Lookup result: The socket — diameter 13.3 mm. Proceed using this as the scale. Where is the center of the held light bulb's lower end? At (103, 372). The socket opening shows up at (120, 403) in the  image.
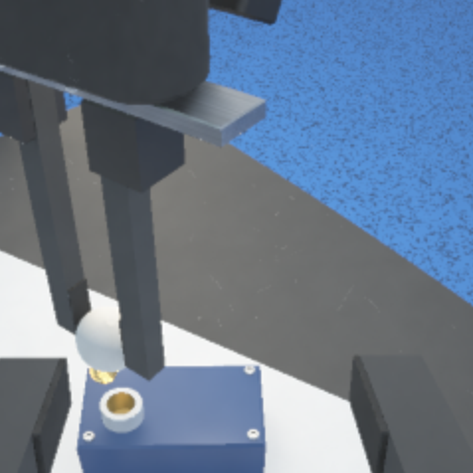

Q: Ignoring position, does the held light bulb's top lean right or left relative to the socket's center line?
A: right

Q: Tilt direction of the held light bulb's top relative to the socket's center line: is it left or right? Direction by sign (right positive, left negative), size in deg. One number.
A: 9

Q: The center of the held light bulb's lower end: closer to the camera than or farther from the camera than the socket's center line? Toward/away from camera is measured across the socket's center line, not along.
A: farther

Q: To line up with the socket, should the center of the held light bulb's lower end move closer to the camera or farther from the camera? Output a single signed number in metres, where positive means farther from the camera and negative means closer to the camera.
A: -0.006

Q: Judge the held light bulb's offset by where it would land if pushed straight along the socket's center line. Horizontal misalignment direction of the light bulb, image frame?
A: left

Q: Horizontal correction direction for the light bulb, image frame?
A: right

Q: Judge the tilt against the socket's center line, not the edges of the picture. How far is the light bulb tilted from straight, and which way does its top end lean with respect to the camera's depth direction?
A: 15 degrees, top end toward the camera
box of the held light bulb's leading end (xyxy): [90, 361, 116, 384]
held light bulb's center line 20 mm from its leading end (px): (106, 348)
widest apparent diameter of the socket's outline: 30 px
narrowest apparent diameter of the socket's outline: 23 px
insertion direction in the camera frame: [0.03, 0.70, 0.71]
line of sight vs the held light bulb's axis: 29 deg
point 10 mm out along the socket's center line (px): (118, 388)
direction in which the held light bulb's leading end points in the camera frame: [-0.18, 0.52, 0.83]
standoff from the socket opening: 0.016 m
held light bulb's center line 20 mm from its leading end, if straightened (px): (97, 340)
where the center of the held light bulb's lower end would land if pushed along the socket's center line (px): (107, 395)
